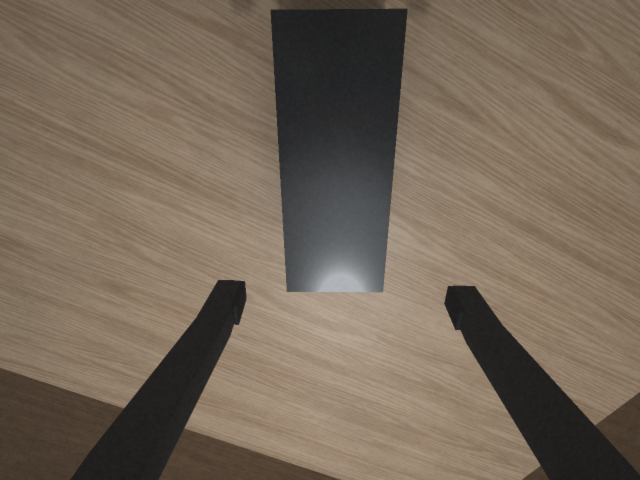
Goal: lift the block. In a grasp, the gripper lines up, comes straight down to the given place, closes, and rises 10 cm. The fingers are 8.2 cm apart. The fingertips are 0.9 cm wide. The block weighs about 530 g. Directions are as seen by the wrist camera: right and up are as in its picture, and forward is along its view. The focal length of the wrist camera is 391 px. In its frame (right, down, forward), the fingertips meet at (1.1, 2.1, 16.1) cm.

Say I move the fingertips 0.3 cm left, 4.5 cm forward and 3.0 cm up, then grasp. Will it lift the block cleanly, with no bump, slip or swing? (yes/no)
no

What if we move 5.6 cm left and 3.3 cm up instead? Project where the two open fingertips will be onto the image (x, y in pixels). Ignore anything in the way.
(109, 209) and (308, 214)

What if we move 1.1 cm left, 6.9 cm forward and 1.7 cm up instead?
(249, 245) and (389, 249)

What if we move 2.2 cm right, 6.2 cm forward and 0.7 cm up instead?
(305, 263) and (448, 267)

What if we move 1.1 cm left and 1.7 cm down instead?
(219, 330) and (419, 335)
